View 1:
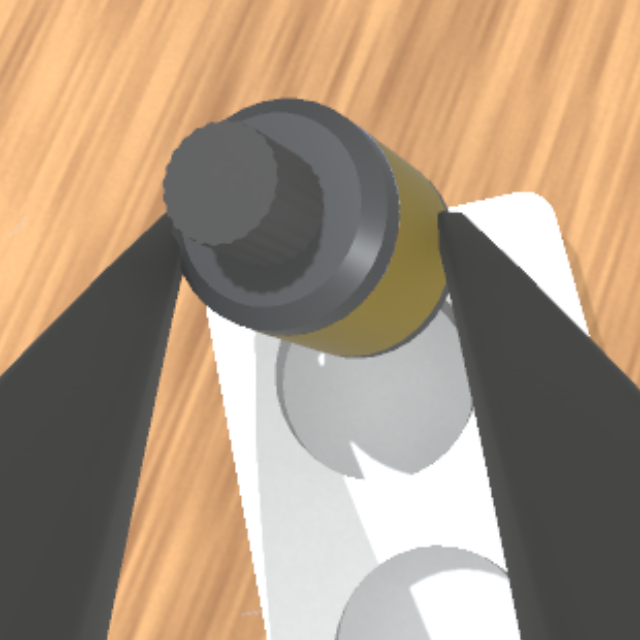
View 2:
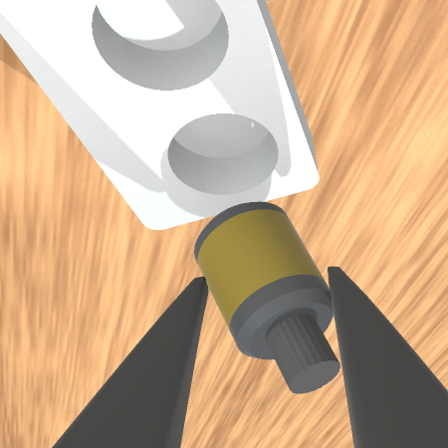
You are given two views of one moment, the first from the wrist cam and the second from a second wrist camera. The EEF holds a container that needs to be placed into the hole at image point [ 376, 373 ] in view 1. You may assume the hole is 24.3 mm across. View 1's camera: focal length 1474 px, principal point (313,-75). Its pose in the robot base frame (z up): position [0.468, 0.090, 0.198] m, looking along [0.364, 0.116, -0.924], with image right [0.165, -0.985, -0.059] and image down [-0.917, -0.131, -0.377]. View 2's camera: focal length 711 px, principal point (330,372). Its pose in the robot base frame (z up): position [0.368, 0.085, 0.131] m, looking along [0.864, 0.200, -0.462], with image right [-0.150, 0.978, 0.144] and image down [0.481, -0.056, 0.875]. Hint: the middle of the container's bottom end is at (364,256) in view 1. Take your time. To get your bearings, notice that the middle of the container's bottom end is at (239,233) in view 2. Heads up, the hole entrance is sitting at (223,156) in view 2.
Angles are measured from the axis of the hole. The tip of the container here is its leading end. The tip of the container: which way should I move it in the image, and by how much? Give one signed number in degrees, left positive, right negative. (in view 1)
17°
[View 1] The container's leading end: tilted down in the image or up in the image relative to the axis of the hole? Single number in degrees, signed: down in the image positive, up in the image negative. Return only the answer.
0
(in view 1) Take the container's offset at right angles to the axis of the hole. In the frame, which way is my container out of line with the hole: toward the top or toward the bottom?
top
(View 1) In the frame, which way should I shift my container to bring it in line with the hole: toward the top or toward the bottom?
bottom
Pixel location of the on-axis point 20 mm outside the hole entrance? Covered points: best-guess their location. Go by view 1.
(372,355)
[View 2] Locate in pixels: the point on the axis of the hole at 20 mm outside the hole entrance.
(231,227)
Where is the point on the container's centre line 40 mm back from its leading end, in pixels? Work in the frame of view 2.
(313,373)
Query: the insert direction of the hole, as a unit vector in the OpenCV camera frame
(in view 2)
[-0.14, -0.88, 0.46]
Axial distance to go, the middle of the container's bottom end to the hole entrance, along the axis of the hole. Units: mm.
12.3 mm
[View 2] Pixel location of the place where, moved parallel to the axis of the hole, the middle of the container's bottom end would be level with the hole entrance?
(234,193)
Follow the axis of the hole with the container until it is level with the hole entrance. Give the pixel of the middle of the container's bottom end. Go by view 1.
(367,273)
